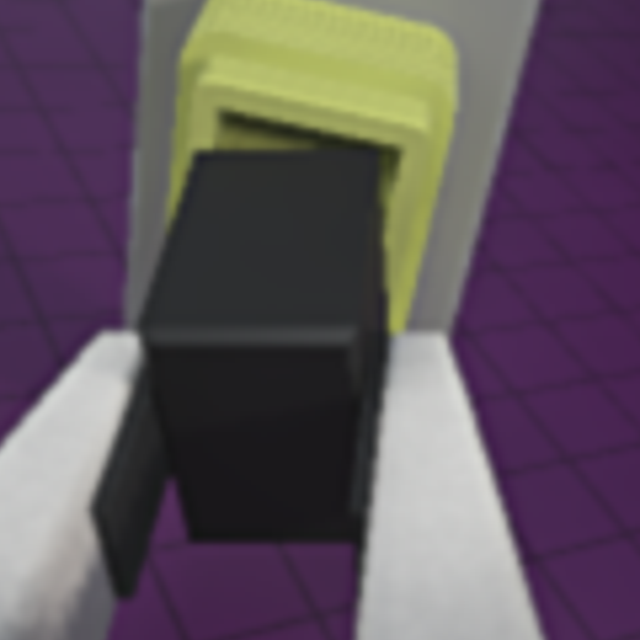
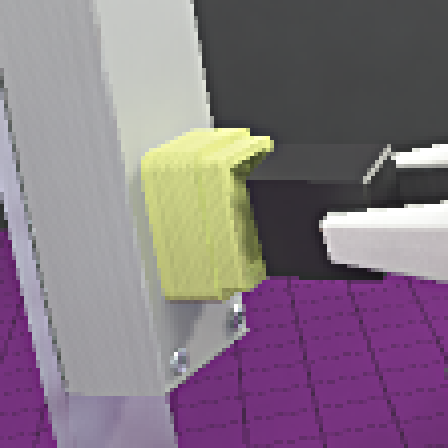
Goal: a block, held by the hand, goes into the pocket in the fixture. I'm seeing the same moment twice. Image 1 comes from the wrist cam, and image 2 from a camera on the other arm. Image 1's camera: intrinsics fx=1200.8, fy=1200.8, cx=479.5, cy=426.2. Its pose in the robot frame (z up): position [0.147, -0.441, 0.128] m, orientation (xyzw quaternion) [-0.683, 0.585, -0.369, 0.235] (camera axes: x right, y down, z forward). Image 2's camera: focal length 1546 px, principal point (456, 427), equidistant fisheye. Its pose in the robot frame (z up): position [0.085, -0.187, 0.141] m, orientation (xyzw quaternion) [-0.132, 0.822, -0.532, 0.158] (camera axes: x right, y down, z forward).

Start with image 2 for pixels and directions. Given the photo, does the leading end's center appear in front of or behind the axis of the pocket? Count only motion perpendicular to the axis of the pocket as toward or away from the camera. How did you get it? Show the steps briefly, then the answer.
Image 2: leading end at (269, 210), pocket at (258, 212)
Image 1: leading end at (301, 254), pocket at (293, 241)
Let g be the gap along the axis, d the offset away from image 2's camera, and s the offset downward in image 2
s ≈ -0.3 mm
In image 2 it looks 2.1 mm out along the axis: 0.88 g + 0.48 d = 2.1
In image 1 it looks 0.9 mm across the axis (right is positive): 0.98 d - 0.21 s = 0.9
Solving: g = 1.9 mm, d = 0.9 mm
Answer: behind
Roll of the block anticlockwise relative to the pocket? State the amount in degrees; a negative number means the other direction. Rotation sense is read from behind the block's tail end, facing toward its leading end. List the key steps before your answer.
Across its leading end, its midline runs from (258, 164) to (279, 254)
Matched to the pocket, that would run from (263, 160) to (274, 259)
So it's rolled about 13° anticlockwise
Answer: 13
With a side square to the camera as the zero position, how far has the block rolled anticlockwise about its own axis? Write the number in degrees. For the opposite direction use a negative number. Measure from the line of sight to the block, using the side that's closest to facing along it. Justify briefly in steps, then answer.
Across its leading end, its midline runs from (258, 164) to (279, 254)
Square to the camera, that would run from (270, 158) to (267, 262)
So it's rolled about 30° anticlockwise
Answer: 30
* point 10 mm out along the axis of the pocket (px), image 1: (278, 304)
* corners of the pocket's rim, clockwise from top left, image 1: (217, 107), (403, 147), (358, 356), (194, 325)
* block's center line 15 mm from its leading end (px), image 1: (281, 364)
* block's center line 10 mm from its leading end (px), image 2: (316, 211)
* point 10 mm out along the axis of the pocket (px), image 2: (304, 210)
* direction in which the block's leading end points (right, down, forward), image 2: [-0.94, -0.08, 0.32]
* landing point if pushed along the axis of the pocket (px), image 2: (260, 210)
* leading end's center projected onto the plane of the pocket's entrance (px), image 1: (303, 242)
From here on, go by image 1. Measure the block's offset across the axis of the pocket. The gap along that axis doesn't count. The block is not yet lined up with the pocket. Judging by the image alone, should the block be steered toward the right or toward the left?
Toward the left
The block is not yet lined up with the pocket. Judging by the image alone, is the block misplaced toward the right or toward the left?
Toward the right
